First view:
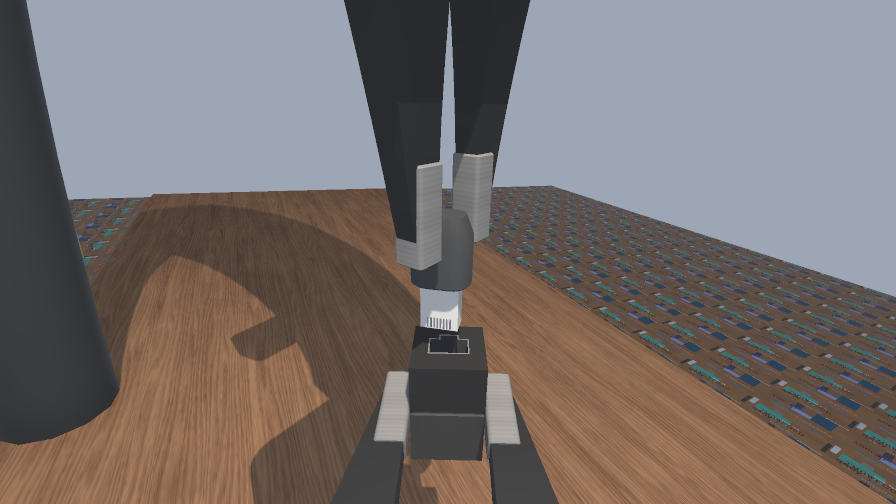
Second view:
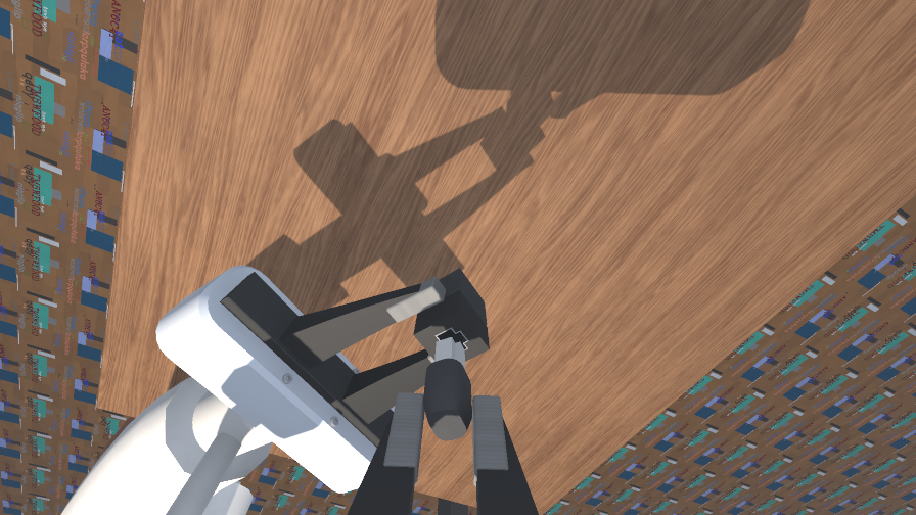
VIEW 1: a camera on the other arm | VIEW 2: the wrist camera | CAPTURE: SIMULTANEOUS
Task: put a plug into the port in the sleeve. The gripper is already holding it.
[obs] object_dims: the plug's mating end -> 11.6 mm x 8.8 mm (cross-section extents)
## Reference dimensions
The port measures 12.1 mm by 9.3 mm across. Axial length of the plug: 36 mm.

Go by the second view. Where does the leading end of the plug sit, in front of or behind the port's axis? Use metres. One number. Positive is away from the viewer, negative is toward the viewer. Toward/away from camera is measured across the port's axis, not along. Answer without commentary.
-0.0024
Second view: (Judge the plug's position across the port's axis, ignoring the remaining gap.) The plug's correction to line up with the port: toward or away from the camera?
Away
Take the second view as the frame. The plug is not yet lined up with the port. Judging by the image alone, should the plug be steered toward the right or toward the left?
Toward the right
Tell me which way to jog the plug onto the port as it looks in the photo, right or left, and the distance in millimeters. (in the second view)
Right, 0.9 millimeters
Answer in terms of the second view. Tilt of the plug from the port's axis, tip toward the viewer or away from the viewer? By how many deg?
0°
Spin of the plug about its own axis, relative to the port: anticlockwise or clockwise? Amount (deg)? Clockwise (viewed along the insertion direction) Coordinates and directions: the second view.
12° clockwise
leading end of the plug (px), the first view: (441, 323)
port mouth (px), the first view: (448, 345)
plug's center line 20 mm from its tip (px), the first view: (441, 265)
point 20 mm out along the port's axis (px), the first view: (449, 290)
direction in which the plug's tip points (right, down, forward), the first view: [-0.02, 0.93, 0.36]
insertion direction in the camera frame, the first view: [-0.02, 0.93, 0.37]
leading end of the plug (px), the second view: (449, 349)
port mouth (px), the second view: (451, 342)
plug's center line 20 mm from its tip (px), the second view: (448, 387)
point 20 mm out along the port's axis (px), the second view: (450, 377)
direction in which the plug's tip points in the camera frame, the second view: [0.00, -0.43, 0.90]
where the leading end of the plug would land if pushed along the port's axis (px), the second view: (450, 337)
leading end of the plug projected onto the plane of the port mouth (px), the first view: (441, 344)
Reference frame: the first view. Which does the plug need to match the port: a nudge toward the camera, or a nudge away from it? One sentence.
It needs a nudge toward the camera.
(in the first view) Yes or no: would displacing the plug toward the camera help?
Yes
